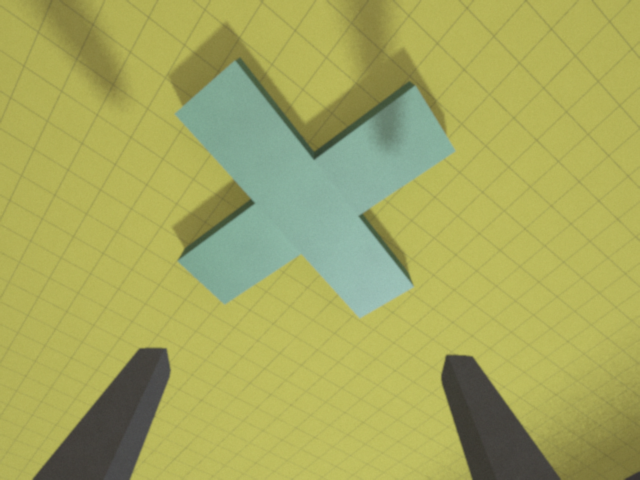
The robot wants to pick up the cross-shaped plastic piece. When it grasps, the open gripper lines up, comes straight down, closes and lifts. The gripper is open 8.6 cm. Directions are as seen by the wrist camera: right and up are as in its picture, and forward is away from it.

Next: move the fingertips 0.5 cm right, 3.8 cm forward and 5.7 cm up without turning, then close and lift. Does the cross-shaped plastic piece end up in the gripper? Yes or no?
Yes

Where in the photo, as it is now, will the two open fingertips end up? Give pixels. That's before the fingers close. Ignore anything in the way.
(215, 191) and (428, 198)
